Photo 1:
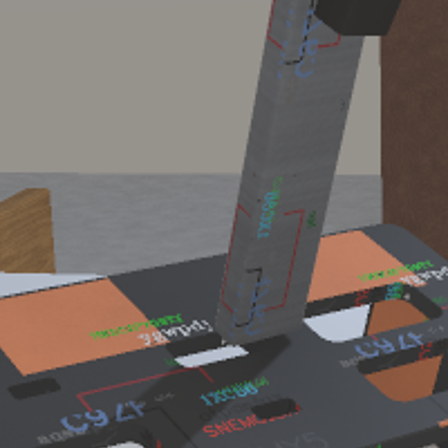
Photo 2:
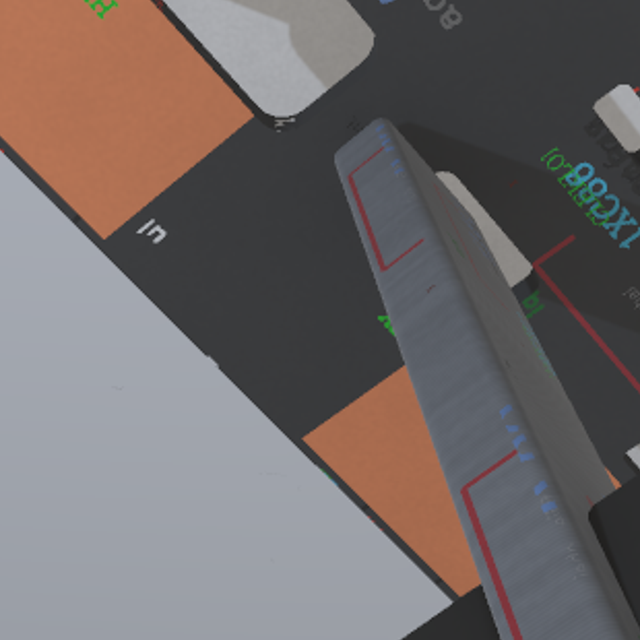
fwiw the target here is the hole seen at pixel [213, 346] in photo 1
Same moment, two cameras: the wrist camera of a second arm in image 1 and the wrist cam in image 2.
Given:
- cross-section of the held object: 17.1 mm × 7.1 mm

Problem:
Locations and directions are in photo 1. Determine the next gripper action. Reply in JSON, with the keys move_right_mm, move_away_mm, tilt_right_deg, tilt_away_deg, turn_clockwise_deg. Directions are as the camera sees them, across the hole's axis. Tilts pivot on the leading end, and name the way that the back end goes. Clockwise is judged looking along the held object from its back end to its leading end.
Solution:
{"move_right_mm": -7.8, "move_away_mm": -6.8, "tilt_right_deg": 0, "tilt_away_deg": 4, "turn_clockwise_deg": 0}
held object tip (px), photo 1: [258, 328]
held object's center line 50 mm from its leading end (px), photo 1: [302, 103]
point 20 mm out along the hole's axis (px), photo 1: [229, 258]
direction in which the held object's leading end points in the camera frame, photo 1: [-0.14, 0.80, 0.58]
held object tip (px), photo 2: [405, 191]
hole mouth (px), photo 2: [464, 249]
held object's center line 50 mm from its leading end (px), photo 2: [517, 444]
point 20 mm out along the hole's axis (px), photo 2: [493, 336]
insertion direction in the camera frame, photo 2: [0.02, -0.51, 0.86]
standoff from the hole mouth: 1.6 mm
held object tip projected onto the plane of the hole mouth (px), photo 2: [403, 185]
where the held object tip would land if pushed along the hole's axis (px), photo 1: [256, 335]
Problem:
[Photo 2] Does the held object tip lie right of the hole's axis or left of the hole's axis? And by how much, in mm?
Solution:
left, 4.3 mm
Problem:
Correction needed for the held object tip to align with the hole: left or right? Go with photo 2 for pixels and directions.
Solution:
right
